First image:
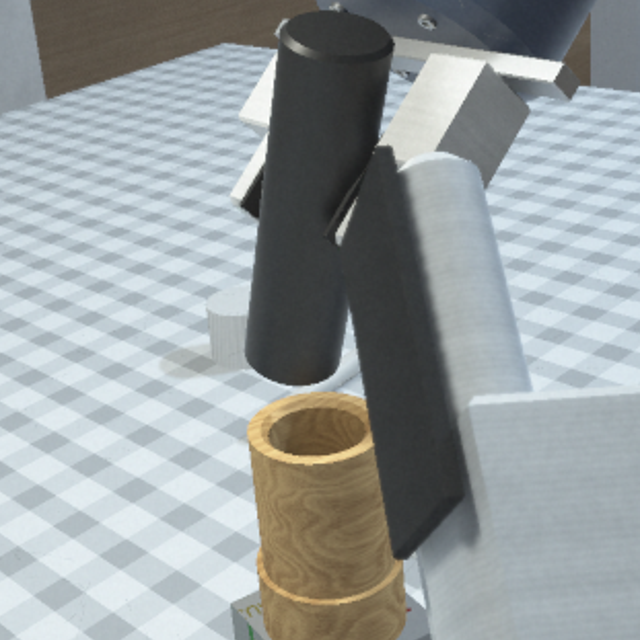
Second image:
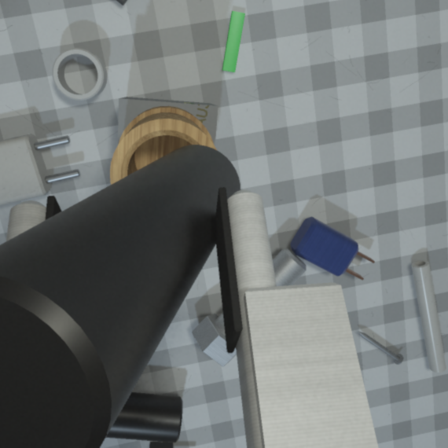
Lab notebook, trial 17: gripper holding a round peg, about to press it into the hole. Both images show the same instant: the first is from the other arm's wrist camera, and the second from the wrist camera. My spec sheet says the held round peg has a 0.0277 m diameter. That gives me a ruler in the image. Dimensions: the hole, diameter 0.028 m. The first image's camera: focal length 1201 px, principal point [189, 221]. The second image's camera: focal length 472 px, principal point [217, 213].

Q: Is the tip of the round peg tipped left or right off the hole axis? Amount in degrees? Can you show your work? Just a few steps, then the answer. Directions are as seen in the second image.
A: Tip at [198, 187]
50 mm back along its center line: [145, 239]
If it were straight, that would be at [213, 234]
The difference has a component of 67.9 px left
At about 4.64 px/mm, that's 67.9 / 4.64 = 14.6 mm
Its back end leans asin(14.6 / 50) = 17° that way, so its tip points right
So: 17 degrees right
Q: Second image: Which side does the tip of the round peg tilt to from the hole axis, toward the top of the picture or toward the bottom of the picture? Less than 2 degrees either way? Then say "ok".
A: ok
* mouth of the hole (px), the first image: [316, 426]
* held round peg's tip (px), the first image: [291, 357]
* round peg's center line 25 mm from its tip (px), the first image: [301, 288]
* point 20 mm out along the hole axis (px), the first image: [310, 364]
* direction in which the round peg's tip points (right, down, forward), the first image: [-0.06, 0.82, 0.56]
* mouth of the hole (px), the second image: [167, 175]
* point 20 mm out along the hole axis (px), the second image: [167, 187]
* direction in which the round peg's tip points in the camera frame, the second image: [0.19, -0.28, 0.94]
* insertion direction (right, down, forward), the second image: [-0.11, -0.26, 0.96]
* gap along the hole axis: 18.2 mm
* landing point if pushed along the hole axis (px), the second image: [194, 177]
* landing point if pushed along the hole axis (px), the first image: [297, 412]
